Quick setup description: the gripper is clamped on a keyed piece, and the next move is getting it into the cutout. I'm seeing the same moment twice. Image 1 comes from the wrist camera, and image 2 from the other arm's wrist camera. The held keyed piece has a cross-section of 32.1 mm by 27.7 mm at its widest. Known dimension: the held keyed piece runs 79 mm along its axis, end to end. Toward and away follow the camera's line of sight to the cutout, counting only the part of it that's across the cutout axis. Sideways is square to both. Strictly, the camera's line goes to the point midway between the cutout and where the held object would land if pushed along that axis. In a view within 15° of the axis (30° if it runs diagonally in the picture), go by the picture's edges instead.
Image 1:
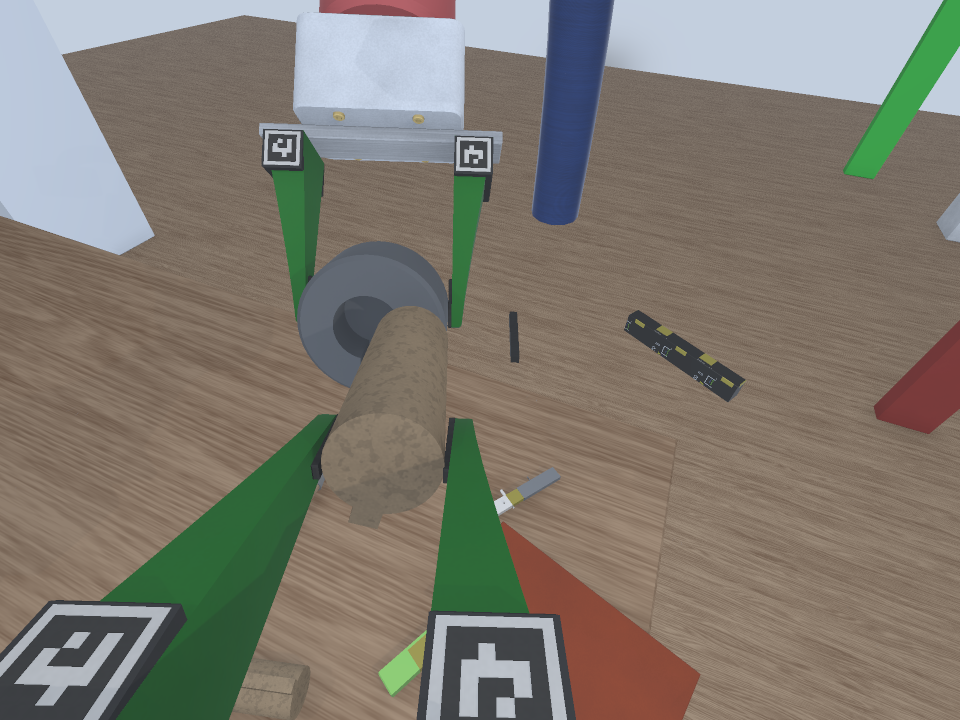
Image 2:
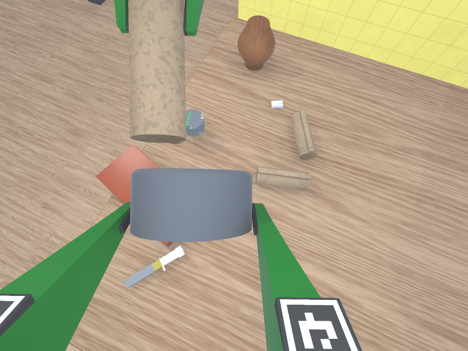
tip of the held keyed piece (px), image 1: [411, 340]
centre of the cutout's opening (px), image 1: [367, 328]
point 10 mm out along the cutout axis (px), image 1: [362, 337]
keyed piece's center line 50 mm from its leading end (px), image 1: [397, 404]
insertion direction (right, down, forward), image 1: [-0.02, -0.42, 0.91]
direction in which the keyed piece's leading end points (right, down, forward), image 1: [-0.05, -0.40, 0.92]
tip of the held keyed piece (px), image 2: [159, 139]
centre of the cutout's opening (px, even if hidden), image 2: [197, 171]
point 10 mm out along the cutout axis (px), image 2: [198, 152]
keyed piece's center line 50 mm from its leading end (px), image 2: [157, 44]
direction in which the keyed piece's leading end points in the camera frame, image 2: [0.02, 1.00, 0.00]
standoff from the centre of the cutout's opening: 16.8 mm
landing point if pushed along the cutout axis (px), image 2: [158, 170]
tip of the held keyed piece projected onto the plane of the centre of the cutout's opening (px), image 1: [416, 325]
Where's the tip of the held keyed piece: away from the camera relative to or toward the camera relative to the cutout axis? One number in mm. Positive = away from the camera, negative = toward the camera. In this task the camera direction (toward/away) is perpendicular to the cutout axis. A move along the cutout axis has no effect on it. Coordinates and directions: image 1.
-10.0
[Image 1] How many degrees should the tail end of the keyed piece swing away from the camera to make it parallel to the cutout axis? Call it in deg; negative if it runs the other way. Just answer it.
2
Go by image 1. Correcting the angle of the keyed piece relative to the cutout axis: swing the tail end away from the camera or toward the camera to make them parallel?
away
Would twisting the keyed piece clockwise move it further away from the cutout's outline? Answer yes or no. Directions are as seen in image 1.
Yes
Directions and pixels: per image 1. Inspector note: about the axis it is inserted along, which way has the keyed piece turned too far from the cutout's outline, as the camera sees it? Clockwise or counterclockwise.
clockwise
